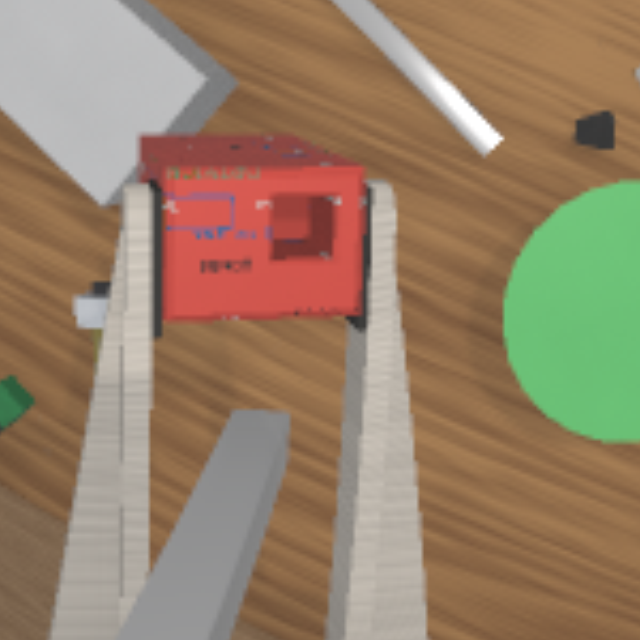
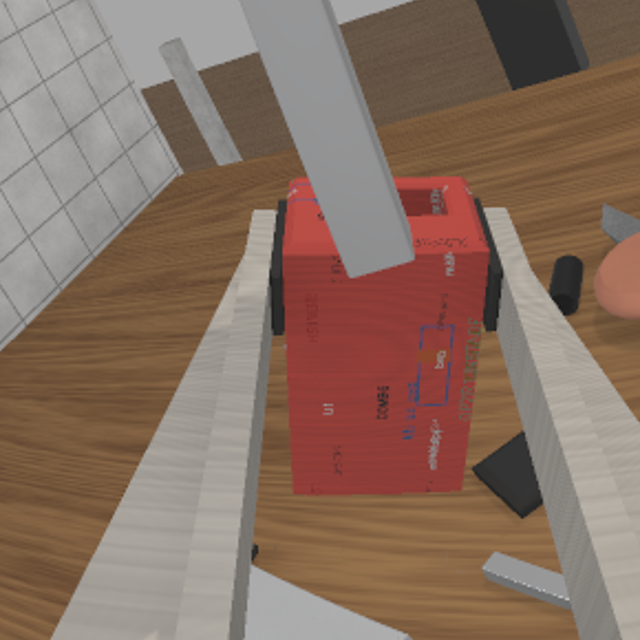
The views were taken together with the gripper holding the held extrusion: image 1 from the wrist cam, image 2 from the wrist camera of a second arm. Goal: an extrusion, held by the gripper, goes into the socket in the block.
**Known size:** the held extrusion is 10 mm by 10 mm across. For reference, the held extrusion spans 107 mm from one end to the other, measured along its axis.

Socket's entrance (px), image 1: (304, 228)
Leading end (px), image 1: (260, 436)
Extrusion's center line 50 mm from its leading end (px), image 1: (202, 577)
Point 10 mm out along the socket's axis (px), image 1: (318, 239)
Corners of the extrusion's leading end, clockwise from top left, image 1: (232, 408), (290, 412), (287, 465), (230, 460)
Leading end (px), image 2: (379, 250)
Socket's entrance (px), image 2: (416, 198)
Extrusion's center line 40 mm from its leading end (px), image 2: (288, 5)
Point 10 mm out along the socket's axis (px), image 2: (418, 152)
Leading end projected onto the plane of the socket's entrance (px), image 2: (378, 307)
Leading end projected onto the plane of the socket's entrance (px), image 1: (249, 415)
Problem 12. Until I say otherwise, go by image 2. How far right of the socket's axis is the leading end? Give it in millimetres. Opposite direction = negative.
-5.7
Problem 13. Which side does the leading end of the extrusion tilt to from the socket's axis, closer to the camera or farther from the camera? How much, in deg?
Farther, 2°
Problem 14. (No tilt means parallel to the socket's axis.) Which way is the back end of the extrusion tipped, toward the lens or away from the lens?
Toward the lens
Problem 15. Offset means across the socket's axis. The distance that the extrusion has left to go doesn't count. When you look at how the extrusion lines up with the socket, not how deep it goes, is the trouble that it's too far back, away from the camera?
No
